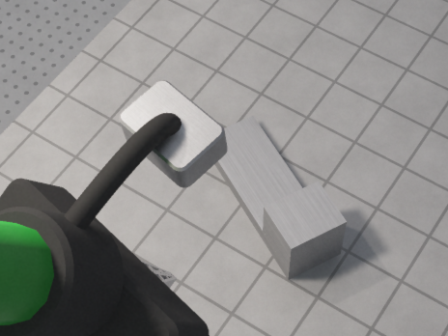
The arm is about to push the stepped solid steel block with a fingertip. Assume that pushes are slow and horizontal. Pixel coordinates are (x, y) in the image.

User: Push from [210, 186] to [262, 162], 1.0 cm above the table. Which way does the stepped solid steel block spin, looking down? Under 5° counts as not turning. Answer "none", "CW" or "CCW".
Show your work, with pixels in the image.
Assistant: In the image, it goes mostly right.
The center of mass is at [283, 207]. Projected to the push's height, it's at [283, 213].
The push's line passes above the center of mass.
Pushing right, above the center of mass, turns it clockwise.
Answer: CW
